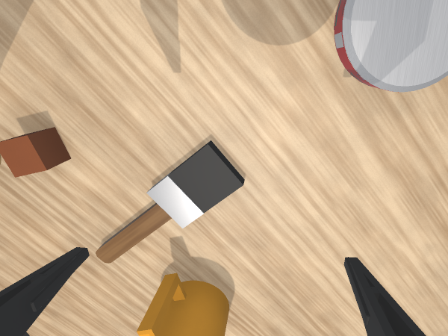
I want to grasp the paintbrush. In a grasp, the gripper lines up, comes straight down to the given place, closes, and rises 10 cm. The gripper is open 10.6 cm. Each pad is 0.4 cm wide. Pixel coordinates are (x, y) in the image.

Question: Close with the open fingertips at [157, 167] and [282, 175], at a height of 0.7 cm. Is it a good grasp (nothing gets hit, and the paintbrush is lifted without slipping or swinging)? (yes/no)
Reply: no
